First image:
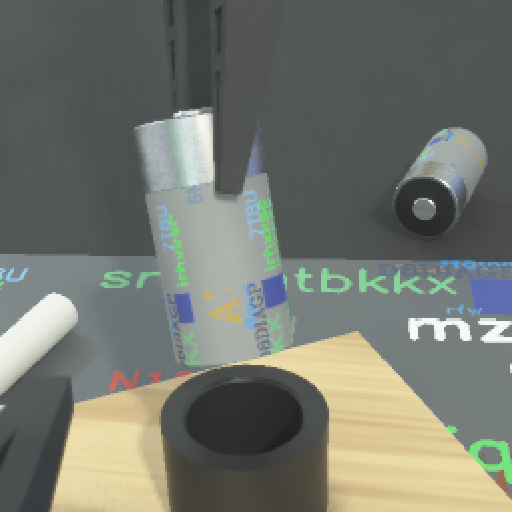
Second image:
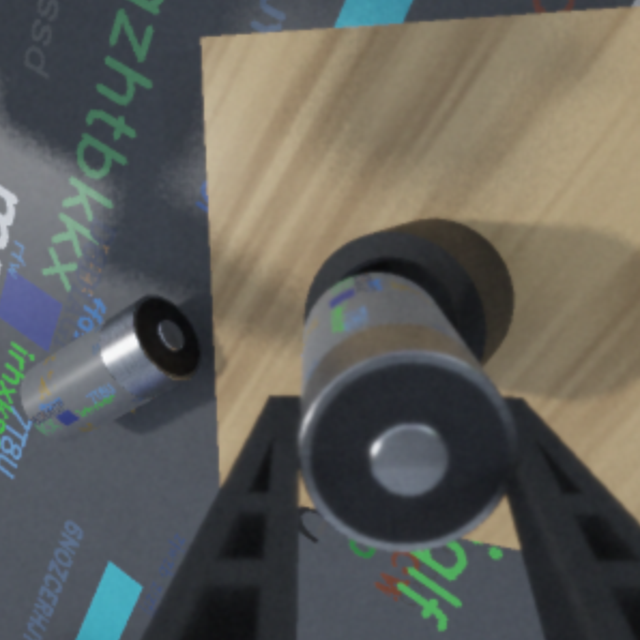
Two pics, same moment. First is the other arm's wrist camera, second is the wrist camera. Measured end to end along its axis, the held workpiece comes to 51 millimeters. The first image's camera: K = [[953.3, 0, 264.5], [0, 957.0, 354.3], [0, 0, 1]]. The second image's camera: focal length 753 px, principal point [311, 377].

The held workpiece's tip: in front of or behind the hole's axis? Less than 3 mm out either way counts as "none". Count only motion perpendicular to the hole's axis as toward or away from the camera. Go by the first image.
none
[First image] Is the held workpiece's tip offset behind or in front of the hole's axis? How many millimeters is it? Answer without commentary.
Behind, 2 mm
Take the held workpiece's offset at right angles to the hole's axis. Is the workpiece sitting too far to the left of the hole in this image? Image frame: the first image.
Yes
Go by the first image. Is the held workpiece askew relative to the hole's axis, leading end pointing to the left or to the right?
Right
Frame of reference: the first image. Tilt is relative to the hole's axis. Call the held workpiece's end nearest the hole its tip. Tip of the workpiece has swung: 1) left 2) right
2
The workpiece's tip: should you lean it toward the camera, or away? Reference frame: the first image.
away
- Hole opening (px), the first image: [244, 413]
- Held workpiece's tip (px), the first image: [234, 351]
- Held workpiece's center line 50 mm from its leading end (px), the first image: [194, 117]
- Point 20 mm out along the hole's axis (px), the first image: [240, 339]
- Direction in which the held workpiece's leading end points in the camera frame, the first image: [0.16, 0.97, 0.20]
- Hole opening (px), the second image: [390, 328]
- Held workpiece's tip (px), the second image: [374, 343]
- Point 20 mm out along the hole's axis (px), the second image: [354, 351]
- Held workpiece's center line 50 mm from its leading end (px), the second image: [408, 457]
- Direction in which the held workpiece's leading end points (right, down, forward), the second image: [0.00, -0.31, 0.95]
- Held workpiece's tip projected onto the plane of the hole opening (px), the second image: [401, 325]
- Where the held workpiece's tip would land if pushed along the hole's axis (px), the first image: [238, 408]
